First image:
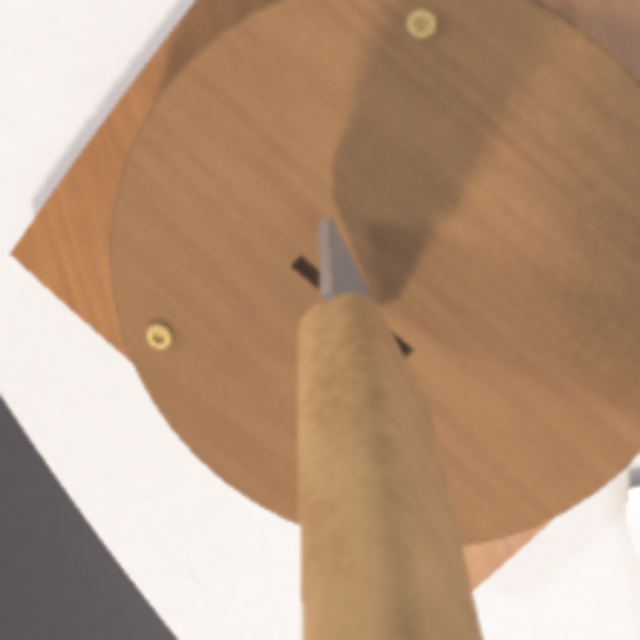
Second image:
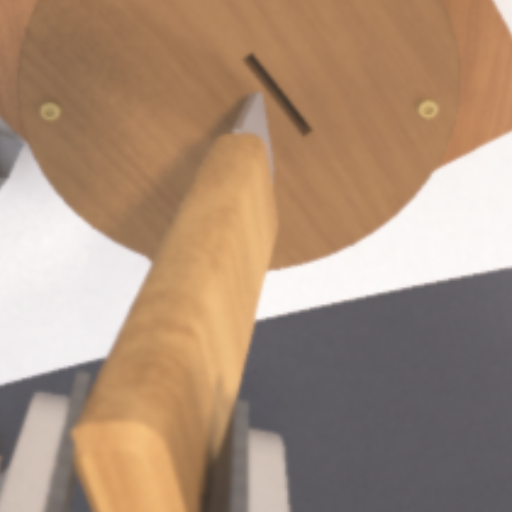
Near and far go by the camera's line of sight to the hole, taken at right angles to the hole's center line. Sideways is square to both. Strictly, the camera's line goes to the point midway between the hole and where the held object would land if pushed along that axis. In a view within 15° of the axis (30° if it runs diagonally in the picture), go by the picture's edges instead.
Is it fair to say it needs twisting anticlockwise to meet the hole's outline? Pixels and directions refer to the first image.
Yes
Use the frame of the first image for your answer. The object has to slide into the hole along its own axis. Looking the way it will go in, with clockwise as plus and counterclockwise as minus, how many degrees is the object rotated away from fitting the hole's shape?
+26.1°
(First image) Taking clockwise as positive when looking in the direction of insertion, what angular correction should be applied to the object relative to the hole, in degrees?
-26.1°
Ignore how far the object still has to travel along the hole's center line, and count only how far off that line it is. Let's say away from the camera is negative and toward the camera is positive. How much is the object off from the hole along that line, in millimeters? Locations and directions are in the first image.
+8 mm
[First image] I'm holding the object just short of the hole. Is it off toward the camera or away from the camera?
It's off toward the camera.
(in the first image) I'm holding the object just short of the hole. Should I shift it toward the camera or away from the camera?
I should shift it away from the camera.
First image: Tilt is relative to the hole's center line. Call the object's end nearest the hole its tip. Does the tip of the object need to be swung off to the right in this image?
Yes.
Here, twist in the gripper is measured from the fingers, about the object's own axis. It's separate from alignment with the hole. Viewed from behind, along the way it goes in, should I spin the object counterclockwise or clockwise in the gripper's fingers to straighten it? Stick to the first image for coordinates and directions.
clockwise
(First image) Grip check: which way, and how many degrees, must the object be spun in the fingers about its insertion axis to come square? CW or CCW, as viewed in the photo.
CW 22.7°
